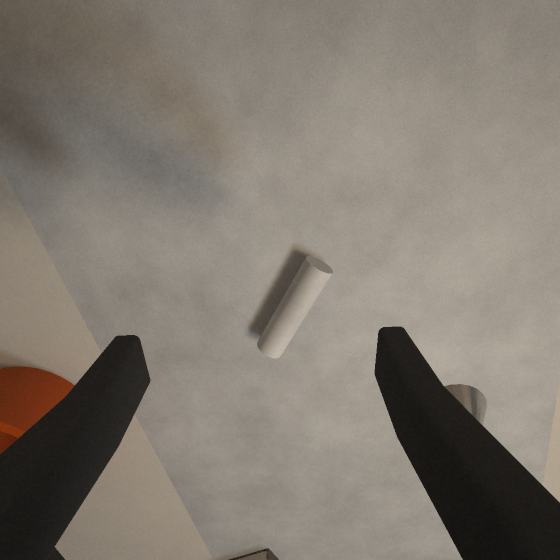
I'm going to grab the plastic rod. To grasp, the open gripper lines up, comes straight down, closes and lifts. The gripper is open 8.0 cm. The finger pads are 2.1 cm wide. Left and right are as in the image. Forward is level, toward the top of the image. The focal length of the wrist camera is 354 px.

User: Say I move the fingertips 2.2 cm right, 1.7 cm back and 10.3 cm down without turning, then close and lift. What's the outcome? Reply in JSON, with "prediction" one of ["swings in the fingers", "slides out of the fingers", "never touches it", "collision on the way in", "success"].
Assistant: {"prediction": "success"}

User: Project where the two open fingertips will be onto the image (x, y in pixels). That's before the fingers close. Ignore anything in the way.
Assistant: (240, 277) and (367, 272)

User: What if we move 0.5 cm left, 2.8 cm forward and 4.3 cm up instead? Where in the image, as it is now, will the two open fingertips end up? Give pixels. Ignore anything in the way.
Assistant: (23, 384) and (419, 372)

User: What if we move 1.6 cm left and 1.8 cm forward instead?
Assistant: (88, 315) and (333, 307)

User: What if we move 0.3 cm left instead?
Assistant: (135, 360) and (366, 353)

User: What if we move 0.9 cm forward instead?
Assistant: (141, 339) and (379, 331)

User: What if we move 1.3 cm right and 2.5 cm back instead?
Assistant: (192, 414) and (404, 408)

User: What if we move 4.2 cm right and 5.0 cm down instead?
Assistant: (270, 293) and (440, 287)

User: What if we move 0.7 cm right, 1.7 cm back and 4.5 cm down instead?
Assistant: (197, 329) and (363, 324)

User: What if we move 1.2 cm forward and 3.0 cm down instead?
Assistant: (165, 289) and (361, 282)
